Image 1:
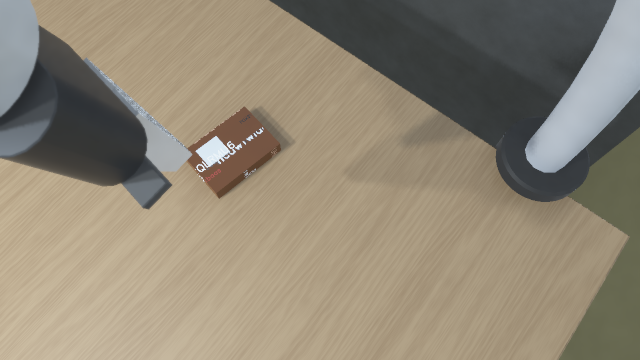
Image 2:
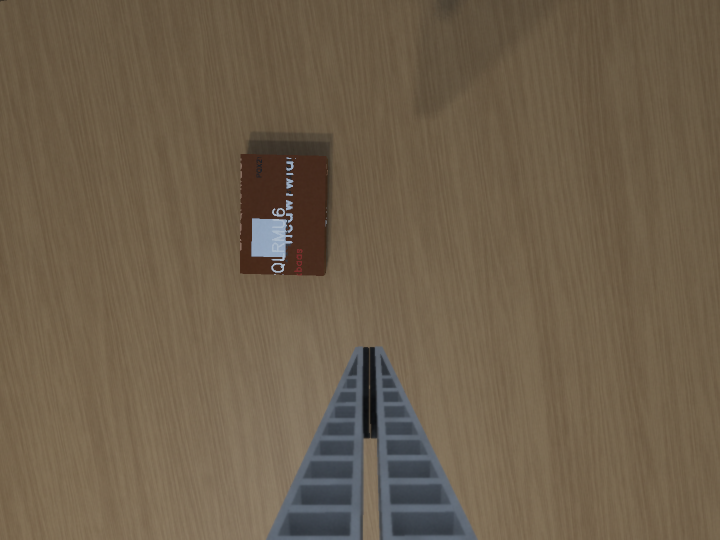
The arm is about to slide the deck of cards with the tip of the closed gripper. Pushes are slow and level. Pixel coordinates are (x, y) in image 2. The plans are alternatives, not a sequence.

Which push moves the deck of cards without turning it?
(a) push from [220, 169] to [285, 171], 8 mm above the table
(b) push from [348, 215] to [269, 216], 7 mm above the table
(b)

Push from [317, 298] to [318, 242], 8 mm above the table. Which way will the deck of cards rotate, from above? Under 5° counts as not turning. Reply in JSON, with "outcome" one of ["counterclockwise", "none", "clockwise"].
{"outcome": "counterclockwise"}

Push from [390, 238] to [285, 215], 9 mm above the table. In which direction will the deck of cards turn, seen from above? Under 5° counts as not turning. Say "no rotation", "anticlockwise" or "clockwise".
no rotation

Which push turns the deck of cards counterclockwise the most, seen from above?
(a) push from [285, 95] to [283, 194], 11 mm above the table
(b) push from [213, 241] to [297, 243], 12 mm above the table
(b)

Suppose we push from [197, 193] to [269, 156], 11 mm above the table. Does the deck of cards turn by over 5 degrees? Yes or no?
Yes

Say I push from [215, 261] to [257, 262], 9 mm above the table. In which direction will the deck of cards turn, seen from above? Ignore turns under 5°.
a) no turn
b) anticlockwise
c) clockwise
b
